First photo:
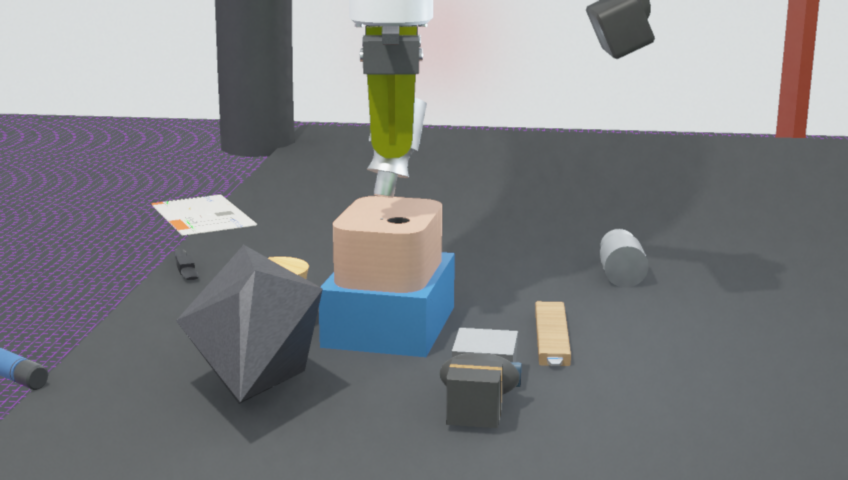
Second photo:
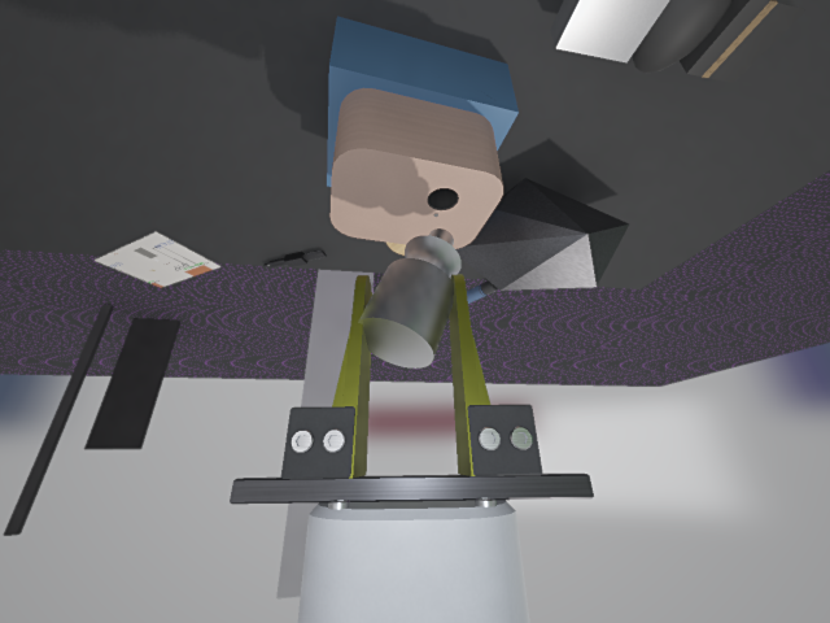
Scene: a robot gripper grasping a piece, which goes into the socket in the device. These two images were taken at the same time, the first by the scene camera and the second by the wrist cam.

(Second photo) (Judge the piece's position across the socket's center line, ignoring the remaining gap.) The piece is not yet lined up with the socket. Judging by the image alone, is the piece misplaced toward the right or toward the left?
Toward the left
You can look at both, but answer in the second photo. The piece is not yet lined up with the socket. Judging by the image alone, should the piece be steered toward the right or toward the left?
Toward the right
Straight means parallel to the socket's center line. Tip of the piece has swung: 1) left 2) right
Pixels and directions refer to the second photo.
2
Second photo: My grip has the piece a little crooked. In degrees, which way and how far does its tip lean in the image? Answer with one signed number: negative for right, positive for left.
-19°
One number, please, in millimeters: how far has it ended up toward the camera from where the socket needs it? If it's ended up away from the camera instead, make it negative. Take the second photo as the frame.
-7.7 mm
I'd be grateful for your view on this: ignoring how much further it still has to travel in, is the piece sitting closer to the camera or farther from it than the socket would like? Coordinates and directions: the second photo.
farther
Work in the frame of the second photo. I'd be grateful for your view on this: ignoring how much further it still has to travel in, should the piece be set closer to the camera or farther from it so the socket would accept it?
closer
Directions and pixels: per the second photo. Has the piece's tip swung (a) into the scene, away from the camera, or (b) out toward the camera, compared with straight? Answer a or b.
a
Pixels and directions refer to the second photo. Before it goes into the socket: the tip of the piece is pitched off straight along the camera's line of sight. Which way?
Away from the lens
